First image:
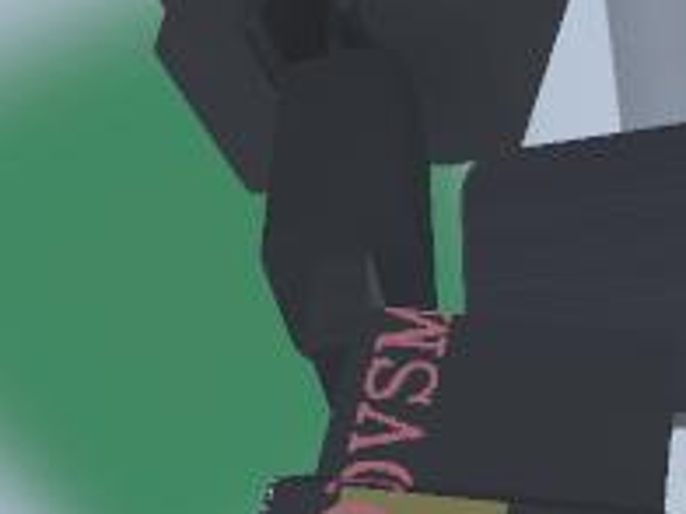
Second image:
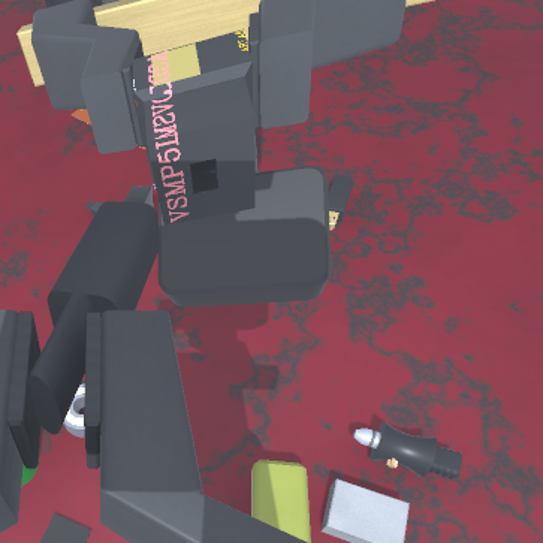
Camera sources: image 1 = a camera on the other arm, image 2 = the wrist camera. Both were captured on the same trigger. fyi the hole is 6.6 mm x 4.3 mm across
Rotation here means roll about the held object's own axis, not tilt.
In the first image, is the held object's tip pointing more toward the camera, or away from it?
toward
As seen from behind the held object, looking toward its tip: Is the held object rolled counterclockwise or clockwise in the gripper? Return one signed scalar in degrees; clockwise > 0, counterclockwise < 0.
-7
